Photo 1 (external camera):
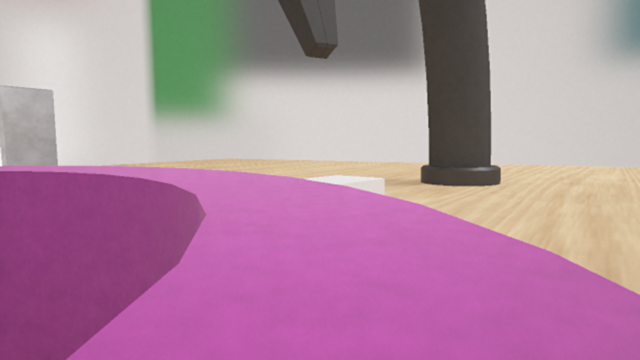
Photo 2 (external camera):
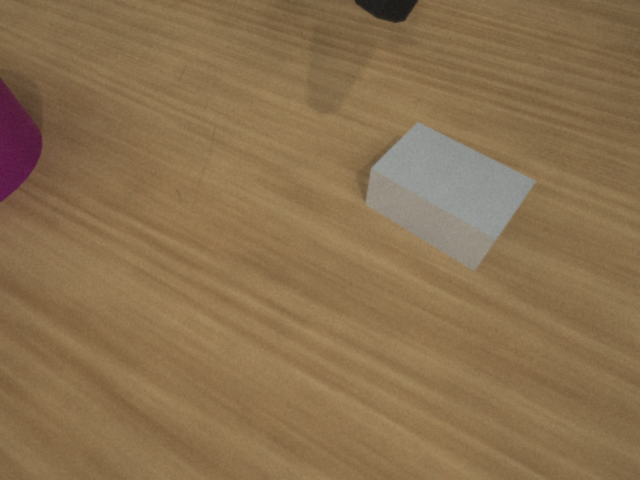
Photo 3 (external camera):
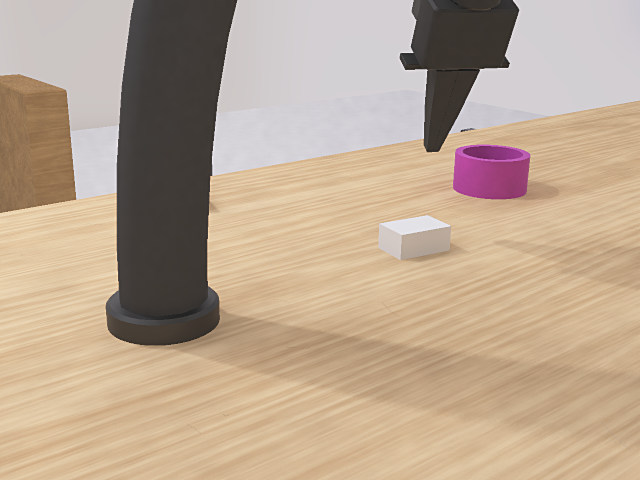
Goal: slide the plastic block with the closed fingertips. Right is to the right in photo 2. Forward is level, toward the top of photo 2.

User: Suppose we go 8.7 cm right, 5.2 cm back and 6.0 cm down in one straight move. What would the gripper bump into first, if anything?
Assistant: Nothing
